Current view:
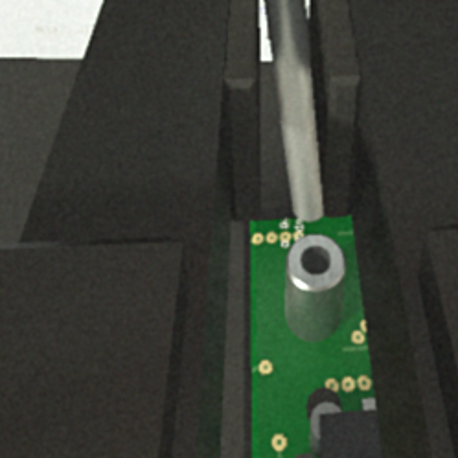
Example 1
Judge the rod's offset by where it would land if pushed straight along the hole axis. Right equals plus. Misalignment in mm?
-1.2 mm
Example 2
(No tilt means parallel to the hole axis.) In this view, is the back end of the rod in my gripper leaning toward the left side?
Yes
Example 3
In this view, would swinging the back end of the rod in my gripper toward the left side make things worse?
Yes
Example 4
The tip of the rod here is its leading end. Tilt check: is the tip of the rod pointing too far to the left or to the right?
right
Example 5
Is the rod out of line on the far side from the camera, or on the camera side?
On the camera side, 3.0 mm.
